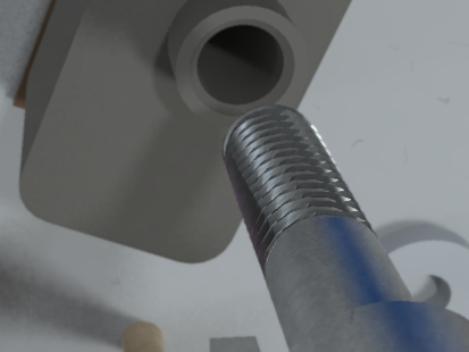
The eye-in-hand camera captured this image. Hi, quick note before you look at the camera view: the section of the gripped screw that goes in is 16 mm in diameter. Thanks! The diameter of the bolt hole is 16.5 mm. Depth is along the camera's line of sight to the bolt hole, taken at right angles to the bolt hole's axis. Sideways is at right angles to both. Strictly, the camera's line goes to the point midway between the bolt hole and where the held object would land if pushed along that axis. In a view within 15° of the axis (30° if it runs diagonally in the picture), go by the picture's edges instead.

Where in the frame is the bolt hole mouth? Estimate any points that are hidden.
[241, 68]
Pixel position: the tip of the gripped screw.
[269, 146]
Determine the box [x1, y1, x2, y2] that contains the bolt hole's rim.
[197, 27, 285, 108]
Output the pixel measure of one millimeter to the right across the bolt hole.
5.4
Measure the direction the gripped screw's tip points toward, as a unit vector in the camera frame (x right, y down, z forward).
[-0.01, -0.35, 0.94]
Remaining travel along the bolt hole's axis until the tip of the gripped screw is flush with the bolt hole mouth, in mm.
24.2 mm
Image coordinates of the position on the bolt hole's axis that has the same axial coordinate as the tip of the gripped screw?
[267, 126]
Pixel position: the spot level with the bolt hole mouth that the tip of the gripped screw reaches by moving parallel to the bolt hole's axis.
[243, 86]
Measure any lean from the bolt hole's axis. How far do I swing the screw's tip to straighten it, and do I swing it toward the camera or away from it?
2°, toward the camera
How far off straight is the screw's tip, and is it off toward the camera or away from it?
2°, away from the camera
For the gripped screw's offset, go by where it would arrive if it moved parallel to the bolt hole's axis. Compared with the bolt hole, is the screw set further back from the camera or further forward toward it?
Further back
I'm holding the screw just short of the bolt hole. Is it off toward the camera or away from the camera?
It's off away from the camera.
